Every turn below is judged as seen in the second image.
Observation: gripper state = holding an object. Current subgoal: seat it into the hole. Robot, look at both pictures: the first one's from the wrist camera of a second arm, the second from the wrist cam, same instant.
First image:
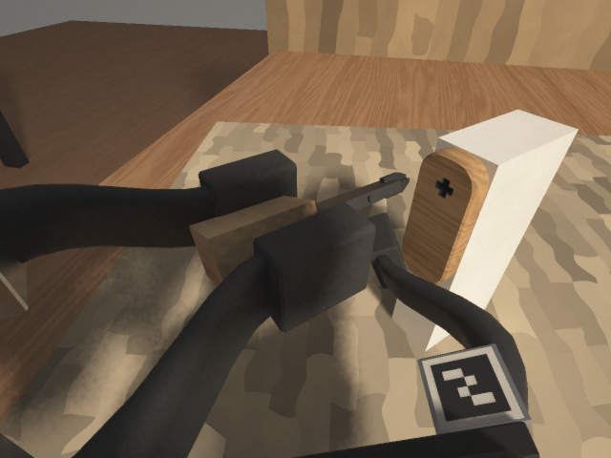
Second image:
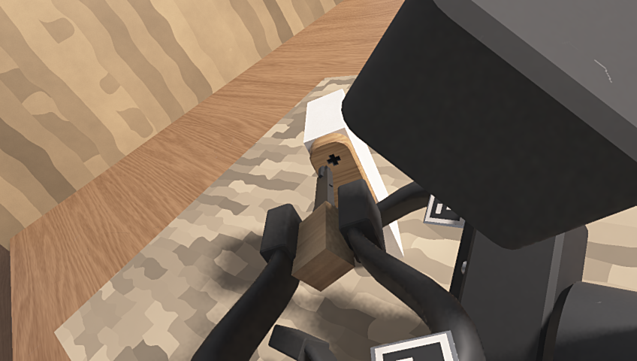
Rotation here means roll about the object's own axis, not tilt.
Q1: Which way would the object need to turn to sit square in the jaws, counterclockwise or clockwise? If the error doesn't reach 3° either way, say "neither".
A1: clockwise
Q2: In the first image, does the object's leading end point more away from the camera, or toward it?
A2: away
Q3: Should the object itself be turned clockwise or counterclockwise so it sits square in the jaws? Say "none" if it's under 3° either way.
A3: clockwise
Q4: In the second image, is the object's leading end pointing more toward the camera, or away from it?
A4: away
